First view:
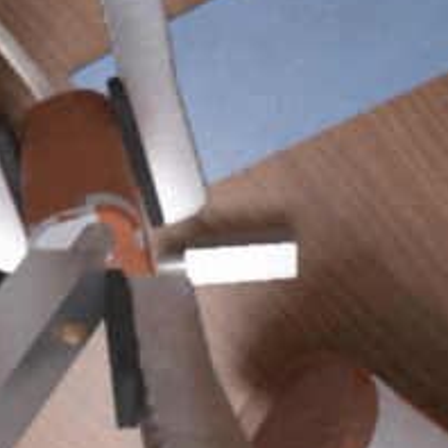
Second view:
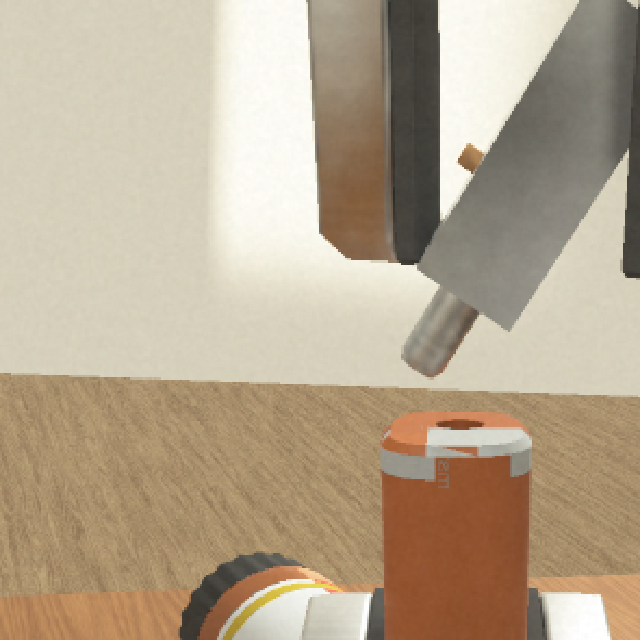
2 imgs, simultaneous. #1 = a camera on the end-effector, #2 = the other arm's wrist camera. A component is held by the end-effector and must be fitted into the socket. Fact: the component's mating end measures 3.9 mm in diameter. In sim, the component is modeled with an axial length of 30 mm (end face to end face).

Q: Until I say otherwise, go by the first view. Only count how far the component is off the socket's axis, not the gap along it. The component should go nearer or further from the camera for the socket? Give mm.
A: Further, 10.7 mm.

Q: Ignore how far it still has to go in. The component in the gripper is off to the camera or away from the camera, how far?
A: To the camera, 10.7 mm.

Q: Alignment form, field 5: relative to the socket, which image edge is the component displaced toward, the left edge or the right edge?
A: Right edge

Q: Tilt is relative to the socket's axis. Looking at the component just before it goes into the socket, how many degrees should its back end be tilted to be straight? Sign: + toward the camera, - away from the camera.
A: +6°
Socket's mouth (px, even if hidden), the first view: [94, 280]
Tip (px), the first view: [102, 232]
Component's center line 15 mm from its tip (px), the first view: [35, 324]
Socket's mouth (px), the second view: [459, 424]
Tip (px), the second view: [417, 368]
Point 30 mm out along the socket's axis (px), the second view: [460, 63]
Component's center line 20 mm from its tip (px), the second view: [556, 147]
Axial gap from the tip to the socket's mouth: 6.8 mm
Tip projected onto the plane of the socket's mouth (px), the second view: [418, 449]
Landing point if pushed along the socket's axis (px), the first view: [97, 200]
